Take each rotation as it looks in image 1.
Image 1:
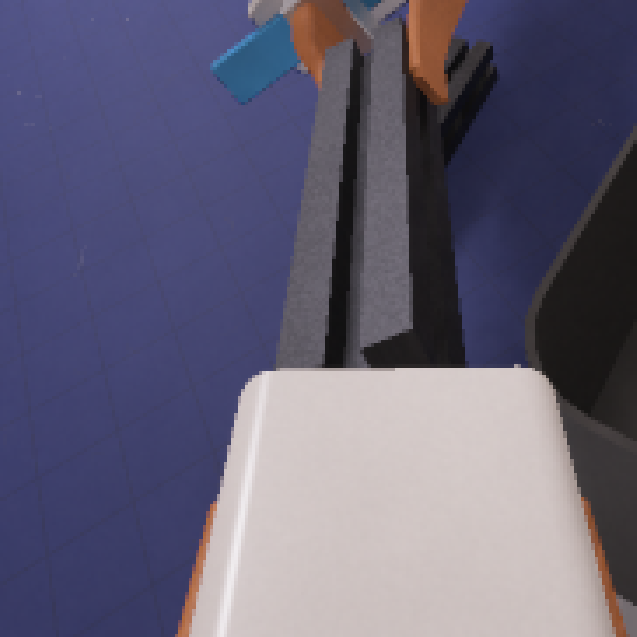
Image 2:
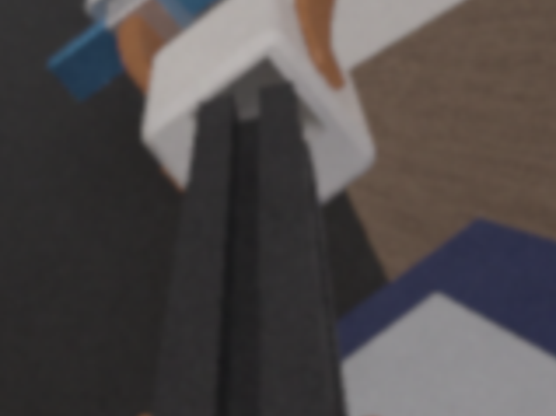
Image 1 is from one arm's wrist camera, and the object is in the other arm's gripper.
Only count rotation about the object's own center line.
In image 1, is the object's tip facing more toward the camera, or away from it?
toward
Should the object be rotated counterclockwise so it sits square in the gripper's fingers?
yes
